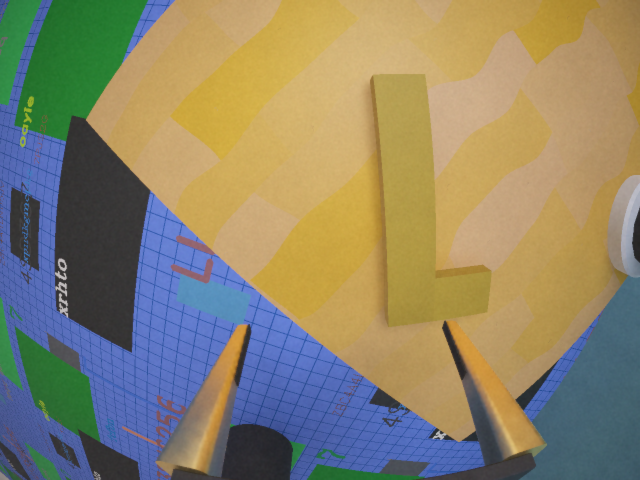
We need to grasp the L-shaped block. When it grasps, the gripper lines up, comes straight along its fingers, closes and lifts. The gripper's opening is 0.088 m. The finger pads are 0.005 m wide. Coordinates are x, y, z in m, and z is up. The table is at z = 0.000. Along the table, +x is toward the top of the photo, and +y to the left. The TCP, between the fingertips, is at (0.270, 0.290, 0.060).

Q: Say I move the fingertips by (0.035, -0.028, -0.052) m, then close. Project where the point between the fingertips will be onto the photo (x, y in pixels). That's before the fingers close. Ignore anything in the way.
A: (392, 227)

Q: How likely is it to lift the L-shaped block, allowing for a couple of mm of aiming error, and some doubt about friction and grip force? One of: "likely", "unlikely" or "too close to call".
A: likely
